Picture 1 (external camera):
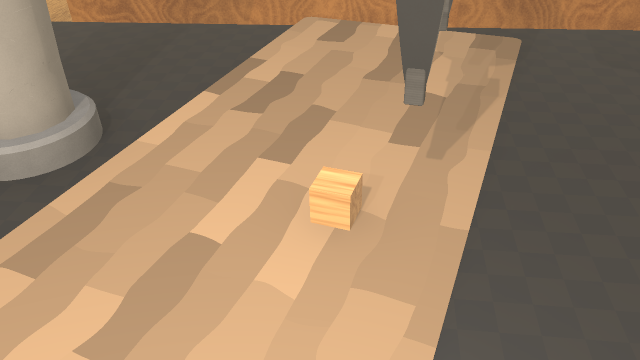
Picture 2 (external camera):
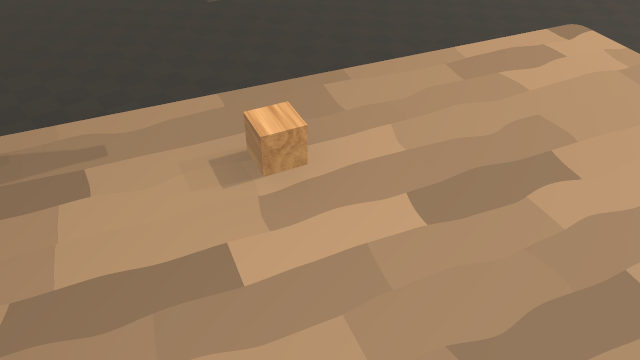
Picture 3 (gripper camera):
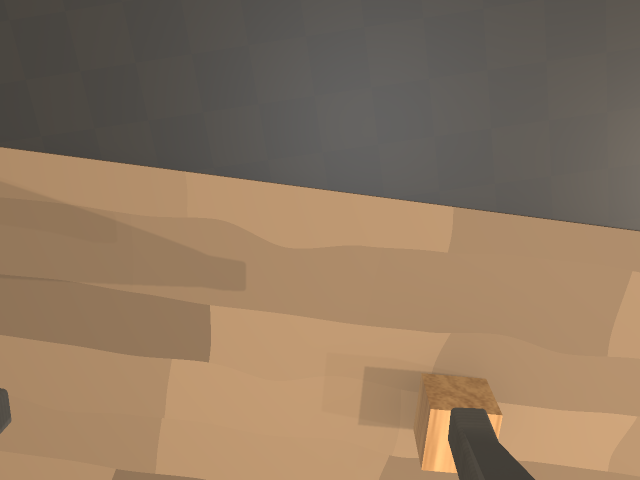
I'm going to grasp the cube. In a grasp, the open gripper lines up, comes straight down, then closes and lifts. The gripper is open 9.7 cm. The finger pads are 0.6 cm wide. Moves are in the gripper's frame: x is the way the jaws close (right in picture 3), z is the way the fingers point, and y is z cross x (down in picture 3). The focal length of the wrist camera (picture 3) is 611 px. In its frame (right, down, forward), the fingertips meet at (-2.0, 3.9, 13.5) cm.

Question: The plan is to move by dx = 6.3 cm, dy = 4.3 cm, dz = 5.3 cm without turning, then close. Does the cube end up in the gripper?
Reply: Yes.

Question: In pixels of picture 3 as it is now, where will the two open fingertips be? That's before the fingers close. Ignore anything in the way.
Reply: (303, 441) and (605, 454)

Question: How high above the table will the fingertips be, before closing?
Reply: 1.2 cm
